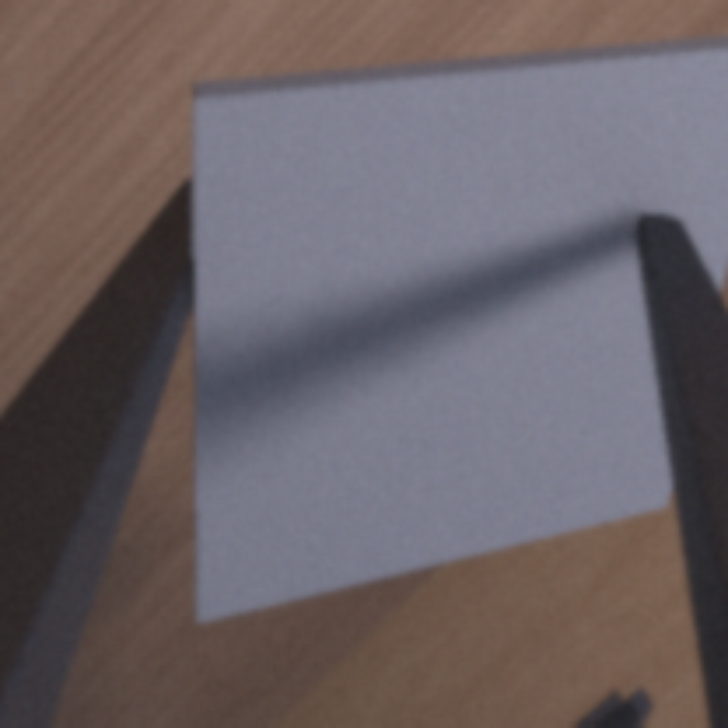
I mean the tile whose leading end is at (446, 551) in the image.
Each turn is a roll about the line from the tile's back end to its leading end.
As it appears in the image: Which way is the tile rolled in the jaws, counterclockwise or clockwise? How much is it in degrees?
19° counterclockwise

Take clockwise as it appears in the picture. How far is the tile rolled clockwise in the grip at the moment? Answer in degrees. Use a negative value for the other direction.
-19

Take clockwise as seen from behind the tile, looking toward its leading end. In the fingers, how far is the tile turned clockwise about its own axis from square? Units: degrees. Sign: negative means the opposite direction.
-19
